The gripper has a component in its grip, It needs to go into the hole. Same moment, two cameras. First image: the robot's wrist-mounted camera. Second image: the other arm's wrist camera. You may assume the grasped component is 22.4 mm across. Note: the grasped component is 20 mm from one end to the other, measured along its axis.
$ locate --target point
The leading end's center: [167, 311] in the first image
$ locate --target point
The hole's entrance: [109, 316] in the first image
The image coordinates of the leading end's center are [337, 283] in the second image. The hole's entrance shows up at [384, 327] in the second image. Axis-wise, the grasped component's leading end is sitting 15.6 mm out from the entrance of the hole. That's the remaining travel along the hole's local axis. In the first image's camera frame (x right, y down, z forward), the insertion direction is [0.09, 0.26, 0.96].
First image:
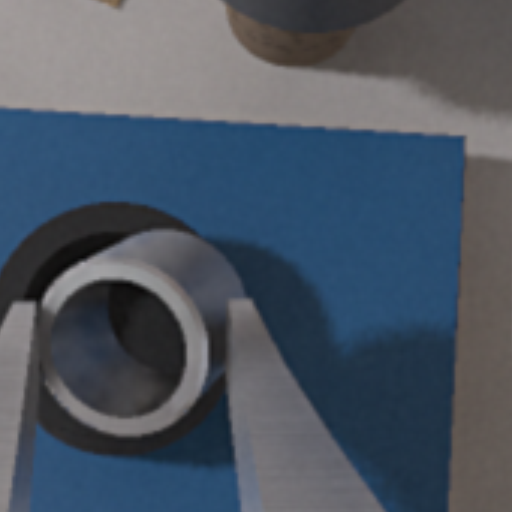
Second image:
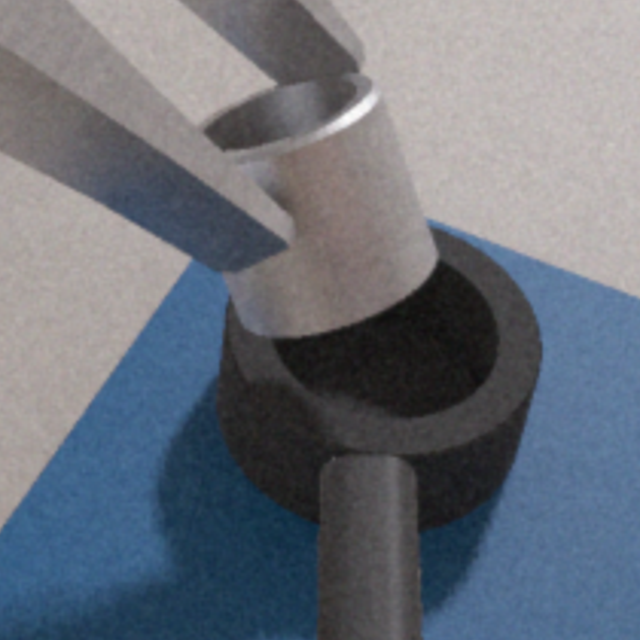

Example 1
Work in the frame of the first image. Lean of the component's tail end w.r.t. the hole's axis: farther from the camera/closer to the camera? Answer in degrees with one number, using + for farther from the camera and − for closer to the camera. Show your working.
Leading end at [167, 311]
20 mm back along its center line: [118, 348]
If it were straight, that would be at [155, 260]
The difference has a component of 63.3 px closer to the camera
At about 7.87 px/mm, that's 63.3 / 7.87 = 8.0 mm
Its tail end leans asin(8.0 / 20) = 24° that way, so its leading end points farther from the camera
=> -24

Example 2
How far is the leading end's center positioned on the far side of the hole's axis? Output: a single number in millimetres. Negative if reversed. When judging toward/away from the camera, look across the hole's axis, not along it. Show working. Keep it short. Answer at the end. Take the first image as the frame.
The first image: leading end at [167, 311], hole at [109, 316]
The second image: leading end at [337, 283], hole at [384, 327]
Let g be the gap along the axis, d the offset away from the first image's camera, and s the offset to the right in the first image
s ≈ 8.2 mm
In the first image it looks -2.4 mm out along the axis: 0.32 g + 0.94 d - 0.07 s = -2.4
In the second image it looks 3.6 mm out along the axis: 0.67 g + 0.12 d - 0.73 s = 3.6
Solving: g = 15.6 mm, d = -7.3 mm
=> -7.3

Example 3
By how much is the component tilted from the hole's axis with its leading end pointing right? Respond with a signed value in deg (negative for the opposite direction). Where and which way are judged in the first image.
22

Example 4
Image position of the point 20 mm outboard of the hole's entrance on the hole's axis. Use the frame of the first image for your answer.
[91, 271]

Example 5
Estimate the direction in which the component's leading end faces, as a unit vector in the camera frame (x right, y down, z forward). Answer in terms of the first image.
[0.31, -0.26, 0.91]

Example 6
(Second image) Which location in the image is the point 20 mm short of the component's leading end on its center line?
[278, 116]

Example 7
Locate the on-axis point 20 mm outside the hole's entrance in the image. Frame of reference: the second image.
[407, 205]

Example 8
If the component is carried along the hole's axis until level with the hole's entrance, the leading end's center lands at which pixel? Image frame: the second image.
[323, 377]

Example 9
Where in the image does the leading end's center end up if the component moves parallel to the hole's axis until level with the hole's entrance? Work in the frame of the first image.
[175, 343]

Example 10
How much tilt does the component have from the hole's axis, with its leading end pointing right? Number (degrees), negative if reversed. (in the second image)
27

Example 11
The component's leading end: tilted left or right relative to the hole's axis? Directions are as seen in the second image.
Right
